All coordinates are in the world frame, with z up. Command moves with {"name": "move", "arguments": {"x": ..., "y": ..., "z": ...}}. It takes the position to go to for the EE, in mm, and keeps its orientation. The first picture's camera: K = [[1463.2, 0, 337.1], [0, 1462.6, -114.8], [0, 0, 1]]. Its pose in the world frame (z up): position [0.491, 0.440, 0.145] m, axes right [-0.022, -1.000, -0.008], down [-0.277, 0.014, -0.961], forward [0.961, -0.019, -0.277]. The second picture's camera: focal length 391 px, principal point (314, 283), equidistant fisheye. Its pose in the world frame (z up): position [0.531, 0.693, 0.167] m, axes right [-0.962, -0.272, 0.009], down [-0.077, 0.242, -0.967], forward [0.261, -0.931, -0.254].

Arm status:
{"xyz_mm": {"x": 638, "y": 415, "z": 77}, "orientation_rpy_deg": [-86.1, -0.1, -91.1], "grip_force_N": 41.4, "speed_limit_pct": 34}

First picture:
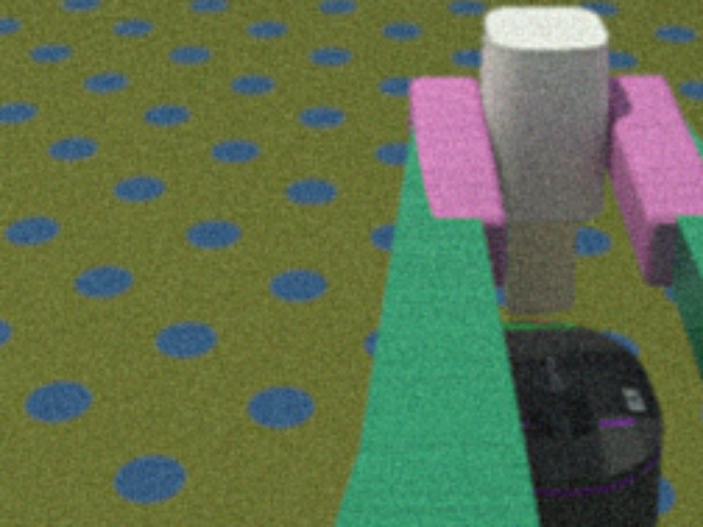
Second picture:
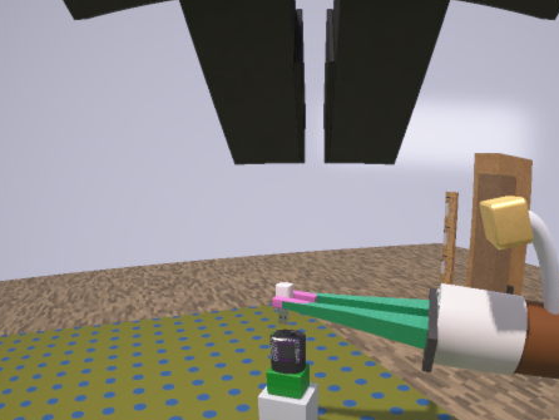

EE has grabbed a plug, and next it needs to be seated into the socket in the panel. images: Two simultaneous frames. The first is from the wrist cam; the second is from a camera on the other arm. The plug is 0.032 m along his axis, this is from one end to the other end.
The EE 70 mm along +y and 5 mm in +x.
{"name": "move", "arguments": {"x": 643, "y": 485, "z": 77}}
